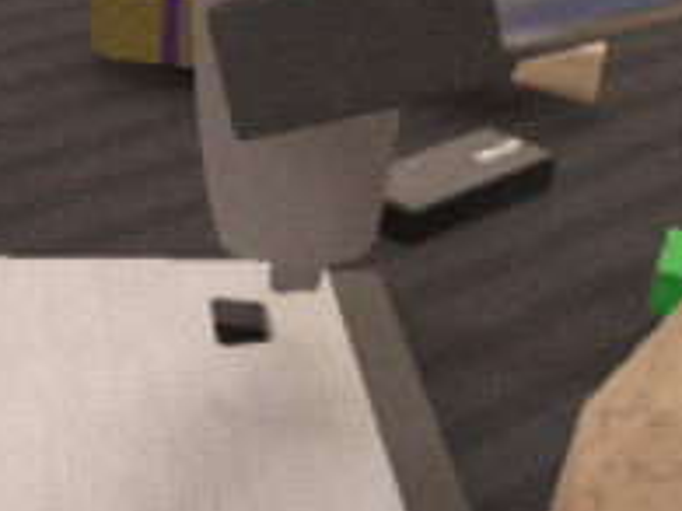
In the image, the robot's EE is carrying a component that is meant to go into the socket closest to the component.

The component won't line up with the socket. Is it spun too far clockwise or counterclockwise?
It's spun 13° too far clockwise.
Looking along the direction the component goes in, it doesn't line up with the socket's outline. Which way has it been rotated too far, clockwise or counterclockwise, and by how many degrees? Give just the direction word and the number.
clockwise 13
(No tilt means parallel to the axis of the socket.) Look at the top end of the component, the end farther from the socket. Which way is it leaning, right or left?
Left
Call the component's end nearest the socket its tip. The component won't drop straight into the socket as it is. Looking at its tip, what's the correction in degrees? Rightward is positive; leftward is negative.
-4°
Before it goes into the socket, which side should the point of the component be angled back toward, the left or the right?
It should be angled back toward the left.
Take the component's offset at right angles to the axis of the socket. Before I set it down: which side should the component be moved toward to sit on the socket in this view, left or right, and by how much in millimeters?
Left, 7.5 millimeters
